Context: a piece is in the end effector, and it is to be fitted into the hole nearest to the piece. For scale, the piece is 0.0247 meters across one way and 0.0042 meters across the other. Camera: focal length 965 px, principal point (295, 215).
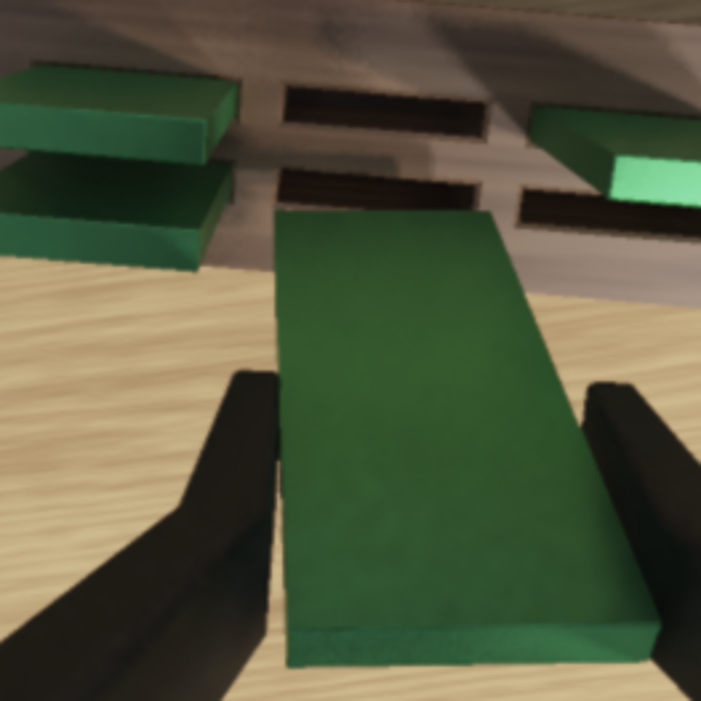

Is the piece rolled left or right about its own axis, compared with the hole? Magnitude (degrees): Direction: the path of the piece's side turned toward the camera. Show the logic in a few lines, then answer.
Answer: Across its tip, its midline runs from (273, 224) to (488, 225)
Matched to the hole, that would run from (273, 219) to (487, 230)
So it's rolled about 3° left
So: Left, 3 degrees
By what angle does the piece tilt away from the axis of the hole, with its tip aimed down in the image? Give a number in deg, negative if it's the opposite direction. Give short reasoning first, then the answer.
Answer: Tip at (381, 225)
50 mm back along its center line: (461, 598)
If it were straight, that would be at (432, 417)
The difference has a component of 198.0 px down in the image
At about 13.49 px/mm, that's 198.0 / 13.49 = 14.7 mm
Its tail end leans asin(14.7 / 50) = 17° that way, so its tip points up in the image
So: -17
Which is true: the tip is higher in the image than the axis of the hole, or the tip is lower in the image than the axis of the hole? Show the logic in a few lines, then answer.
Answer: Tip at (381, 225), hole at (375, 194)
Gap along the axis ≈ 11.9 mm
Pushed straight in, it lands at (375, 202)
Its miss has a component of 7.7 px down in the image
Scale that way ≈ 7.75 px/mm
Offset = 7.7 / 7.75 = 1.0 mm
So: Lower
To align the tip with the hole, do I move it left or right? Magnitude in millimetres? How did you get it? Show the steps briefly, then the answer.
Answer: Tip at (381, 225), hole at (375, 194)
Gap along the axis ≈ 11.9 mm
Pushed straight in, it lands at (375, 202)
Its miss has a component of 0.6 px left
Scale that way ≈ 7.95 px/mm
Offset = 0.6 / 7.95 = 0.1 mm
So: Right, 0.1 mm
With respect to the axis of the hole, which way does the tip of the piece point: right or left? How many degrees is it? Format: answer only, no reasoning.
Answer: Left, 3 degrees
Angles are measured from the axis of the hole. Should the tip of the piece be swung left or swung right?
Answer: It should be swung right.
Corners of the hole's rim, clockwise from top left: (278, 168), (477, 185), (472, 220), (275, 203)
